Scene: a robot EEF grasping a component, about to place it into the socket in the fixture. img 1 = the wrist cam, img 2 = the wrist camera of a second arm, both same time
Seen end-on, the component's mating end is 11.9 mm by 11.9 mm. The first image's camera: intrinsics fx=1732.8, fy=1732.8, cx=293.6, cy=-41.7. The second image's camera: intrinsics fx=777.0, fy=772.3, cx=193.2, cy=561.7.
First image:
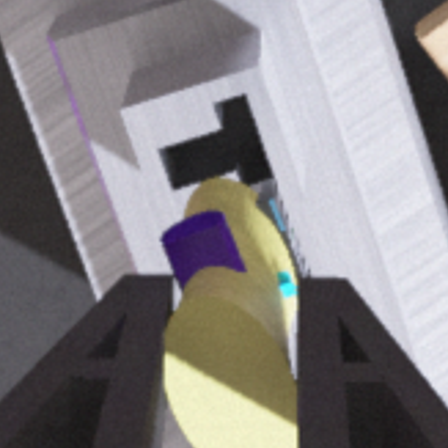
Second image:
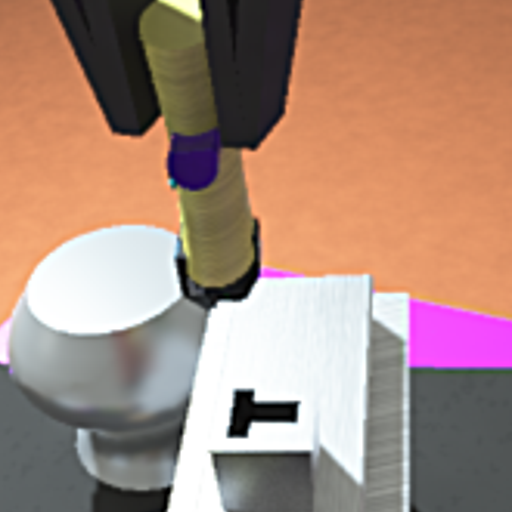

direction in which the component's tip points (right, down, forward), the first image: [-0.01, -0.21, 0.98]
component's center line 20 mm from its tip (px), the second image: [210, 177]
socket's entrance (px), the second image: [263, 413]
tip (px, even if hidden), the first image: [242, 227]
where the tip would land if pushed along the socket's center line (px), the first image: [247, 157]
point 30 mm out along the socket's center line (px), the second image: [247, 272]
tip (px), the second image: [227, 297]
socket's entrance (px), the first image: [213, 155]
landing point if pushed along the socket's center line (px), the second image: [243, 406]
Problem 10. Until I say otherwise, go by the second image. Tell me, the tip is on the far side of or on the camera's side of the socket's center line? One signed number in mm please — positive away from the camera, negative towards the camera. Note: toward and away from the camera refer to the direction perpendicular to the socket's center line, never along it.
+2.4
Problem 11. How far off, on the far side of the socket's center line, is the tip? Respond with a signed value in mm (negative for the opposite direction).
+2.4
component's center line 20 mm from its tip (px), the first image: [238, 299]
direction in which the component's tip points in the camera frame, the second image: [0.16, 0.56, 0.82]
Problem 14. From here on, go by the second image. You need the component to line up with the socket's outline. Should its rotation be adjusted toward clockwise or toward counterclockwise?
It should be adjusted toward clockwise.
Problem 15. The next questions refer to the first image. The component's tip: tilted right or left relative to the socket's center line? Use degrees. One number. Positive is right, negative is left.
0
